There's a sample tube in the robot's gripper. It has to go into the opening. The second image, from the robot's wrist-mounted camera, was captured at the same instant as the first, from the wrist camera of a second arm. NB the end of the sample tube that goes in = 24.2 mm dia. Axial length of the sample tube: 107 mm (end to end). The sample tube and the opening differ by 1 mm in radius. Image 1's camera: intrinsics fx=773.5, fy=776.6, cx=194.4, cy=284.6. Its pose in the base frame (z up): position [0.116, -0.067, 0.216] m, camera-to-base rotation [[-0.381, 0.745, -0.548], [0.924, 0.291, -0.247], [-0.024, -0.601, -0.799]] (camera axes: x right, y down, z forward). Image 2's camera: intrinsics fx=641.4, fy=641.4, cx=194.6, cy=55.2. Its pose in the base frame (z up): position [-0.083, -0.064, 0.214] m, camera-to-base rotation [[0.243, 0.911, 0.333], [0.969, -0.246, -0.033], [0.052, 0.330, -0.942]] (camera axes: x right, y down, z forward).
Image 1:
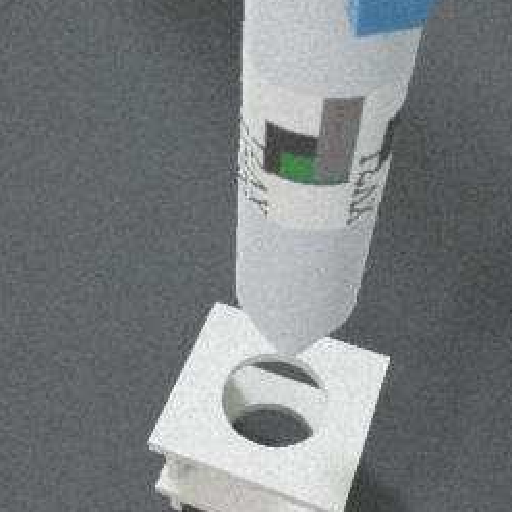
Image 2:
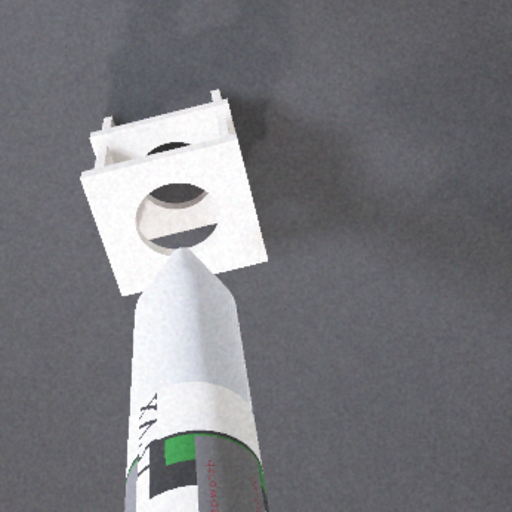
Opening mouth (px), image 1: (274, 398)
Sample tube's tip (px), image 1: (288, 346)
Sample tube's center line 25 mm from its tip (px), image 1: (297, 278)
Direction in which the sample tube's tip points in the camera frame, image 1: [0.02, 0.60, 0.80]
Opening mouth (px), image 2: (178, 220)
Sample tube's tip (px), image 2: (182, 257)
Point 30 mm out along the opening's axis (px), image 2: (181, 287)
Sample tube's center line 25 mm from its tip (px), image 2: (186, 324)
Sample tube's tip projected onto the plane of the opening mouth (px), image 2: (180, 213)
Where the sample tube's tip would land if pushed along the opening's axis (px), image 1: (282, 392)

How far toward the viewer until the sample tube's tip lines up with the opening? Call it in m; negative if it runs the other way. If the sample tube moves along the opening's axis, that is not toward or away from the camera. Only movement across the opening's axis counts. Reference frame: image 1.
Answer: 0.0019

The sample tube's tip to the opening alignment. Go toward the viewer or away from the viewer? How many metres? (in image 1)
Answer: 0.0019 m toward

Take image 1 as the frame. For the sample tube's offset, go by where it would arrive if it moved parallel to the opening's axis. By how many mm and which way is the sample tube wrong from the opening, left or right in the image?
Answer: 1.7 mm right

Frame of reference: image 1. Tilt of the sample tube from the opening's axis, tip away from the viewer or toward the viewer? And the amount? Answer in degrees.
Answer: 0 degrees
